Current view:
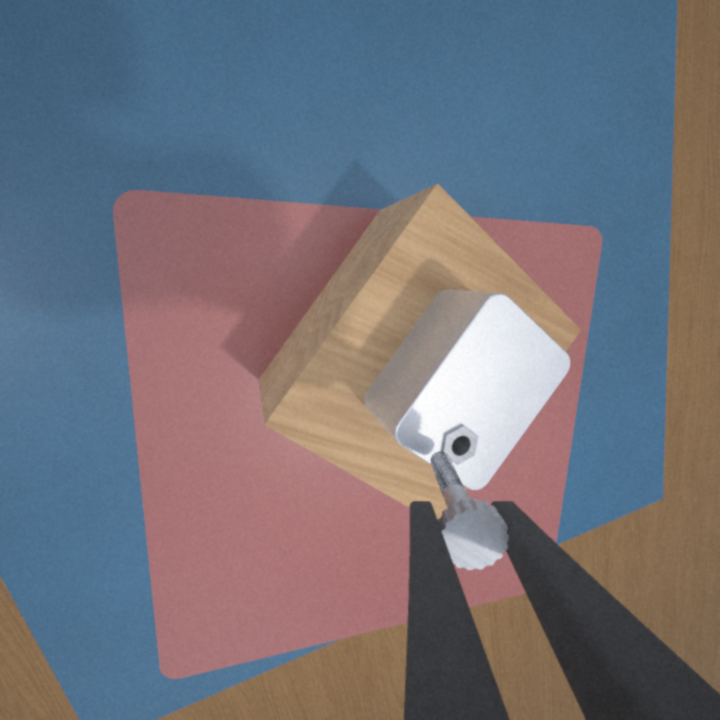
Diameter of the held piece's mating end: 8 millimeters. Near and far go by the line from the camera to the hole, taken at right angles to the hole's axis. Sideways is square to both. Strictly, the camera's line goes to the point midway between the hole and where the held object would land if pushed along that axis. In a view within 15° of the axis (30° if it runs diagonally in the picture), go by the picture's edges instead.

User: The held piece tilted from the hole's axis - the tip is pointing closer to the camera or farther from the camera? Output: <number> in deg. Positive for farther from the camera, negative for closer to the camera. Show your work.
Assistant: Tip at [439, 459]
30 mm back along its center line: [458, 504]
If it were straight, that would be at [484, 502]
The difference has a component of 15.1 px closer to the camera
At about 2.43 px/mm, that's 15.1 / 2.43 = 6.2 mm
Its back end leans asin(6.2 / 30) = 12° that way, so its tip points farther from the camera
Final answer: 12

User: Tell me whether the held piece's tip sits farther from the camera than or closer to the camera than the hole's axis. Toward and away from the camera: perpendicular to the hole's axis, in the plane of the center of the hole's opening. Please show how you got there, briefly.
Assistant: Tip at [439, 459], hole at [461, 445]
Gap along the axis ≈ 5.5 mm
Pushed straight in, it lands at [433, 453]
Its miss has a component of 16.1 px closer to the camera
Scale that way ≈ 2.0 px/mm
Offset = 16.1 / 2.0 = 8.0 mm
Final answer: closer

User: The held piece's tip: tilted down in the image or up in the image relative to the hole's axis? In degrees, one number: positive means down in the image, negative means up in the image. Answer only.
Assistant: -11
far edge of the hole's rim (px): [467, 451]
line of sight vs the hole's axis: 40 deg
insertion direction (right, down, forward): [-0.28, -0.21, 0.94]
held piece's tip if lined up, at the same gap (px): [468, 451]
